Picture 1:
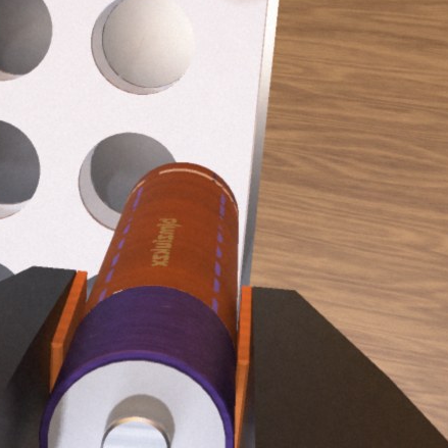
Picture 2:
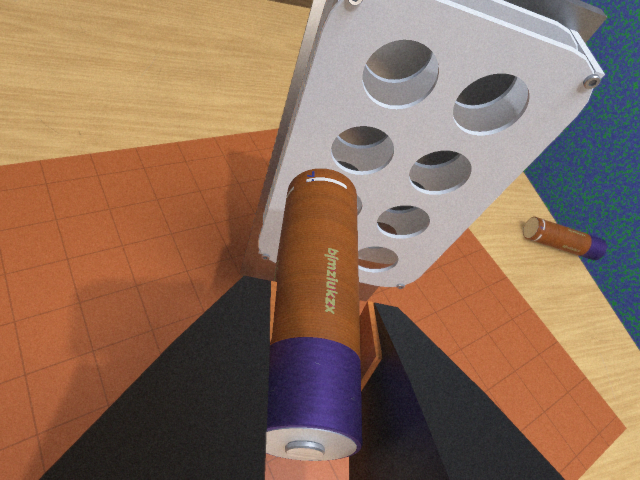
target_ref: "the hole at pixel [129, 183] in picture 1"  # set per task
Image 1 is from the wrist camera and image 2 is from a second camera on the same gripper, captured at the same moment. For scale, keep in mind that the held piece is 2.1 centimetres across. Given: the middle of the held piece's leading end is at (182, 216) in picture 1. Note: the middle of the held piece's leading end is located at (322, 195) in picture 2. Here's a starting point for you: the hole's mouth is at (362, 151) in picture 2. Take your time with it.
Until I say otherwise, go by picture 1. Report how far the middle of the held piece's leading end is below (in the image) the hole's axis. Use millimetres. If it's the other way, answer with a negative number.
1.1
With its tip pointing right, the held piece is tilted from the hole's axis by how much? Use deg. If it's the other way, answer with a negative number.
0
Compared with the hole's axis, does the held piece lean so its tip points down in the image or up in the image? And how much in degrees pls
6 degrees up
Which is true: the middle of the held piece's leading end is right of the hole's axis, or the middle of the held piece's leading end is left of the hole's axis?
Right
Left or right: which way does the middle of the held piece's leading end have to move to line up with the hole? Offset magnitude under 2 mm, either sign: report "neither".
Left
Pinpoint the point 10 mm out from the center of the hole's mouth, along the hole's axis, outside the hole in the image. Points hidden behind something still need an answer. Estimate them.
(123, 193)
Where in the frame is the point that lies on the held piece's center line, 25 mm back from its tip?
(170, 271)
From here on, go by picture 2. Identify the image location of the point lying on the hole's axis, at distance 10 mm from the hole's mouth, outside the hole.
(362, 172)
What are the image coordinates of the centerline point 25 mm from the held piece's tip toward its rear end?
(317, 259)
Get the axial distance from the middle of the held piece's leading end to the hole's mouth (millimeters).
24.6
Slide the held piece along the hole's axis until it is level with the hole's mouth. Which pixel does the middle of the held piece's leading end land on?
(326, 142)
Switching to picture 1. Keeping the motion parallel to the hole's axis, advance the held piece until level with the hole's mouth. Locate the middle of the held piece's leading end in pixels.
(190, 188)
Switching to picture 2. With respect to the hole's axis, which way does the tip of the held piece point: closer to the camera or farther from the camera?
Farther
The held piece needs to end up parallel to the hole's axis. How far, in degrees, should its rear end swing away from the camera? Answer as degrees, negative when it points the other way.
6
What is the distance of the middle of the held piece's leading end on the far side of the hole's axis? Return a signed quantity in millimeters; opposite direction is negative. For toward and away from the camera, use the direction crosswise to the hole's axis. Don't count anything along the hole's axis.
-3.7
